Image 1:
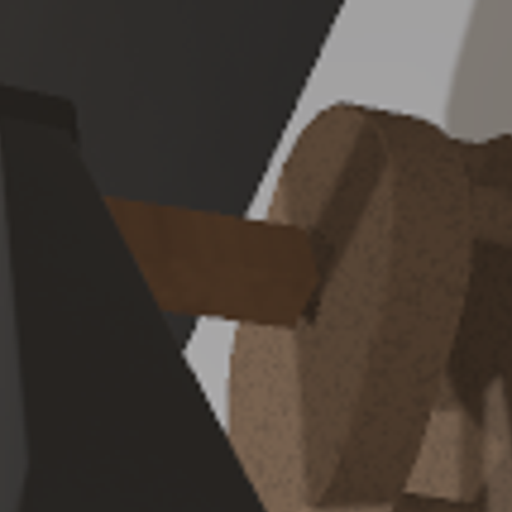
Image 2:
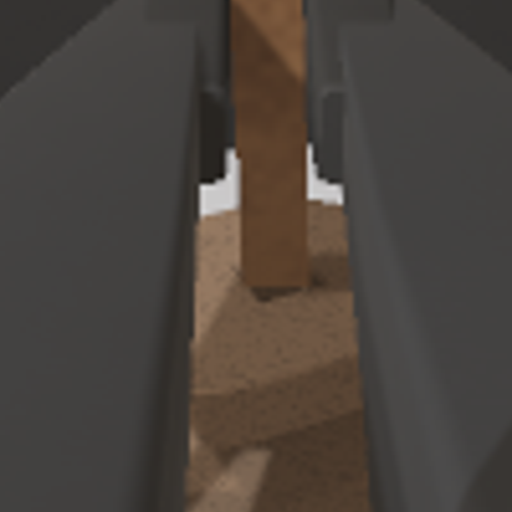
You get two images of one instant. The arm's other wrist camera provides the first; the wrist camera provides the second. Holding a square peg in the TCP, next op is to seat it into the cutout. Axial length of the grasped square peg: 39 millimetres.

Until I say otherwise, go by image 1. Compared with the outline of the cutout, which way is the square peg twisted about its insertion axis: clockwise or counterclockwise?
It's twisted clockwise.

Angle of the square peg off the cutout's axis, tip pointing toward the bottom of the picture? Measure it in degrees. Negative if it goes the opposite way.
-1
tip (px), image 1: (298, 278)
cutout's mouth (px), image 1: (310, 274)
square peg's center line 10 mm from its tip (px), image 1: (201, 263)
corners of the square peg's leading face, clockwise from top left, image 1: (304, 227), (319, 278), (292, 329), (279, 278)
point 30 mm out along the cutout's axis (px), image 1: (15, 221)
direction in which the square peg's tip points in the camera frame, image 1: [0.97, 0.16, 0.17]
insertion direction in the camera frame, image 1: [0.97, 0.18, 0.17]
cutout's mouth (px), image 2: (278, 274)
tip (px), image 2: (275, 268)
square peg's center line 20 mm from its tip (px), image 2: (269, 106)
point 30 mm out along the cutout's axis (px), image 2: (277, 24)
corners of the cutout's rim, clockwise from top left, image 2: (233, 266), (294, 249), (324, 282), (263, 300)
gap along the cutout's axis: 1.1 mm
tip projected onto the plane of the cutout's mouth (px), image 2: (275, 276)
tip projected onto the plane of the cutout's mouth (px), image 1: (309, 280)
